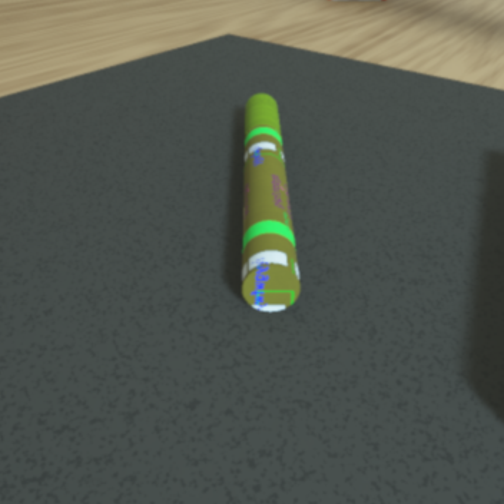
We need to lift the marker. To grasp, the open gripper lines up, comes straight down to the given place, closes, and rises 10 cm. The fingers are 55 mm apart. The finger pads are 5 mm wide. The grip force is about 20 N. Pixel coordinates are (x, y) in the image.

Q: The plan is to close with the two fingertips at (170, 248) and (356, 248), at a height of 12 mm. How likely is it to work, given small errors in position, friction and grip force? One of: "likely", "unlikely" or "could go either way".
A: could go either way
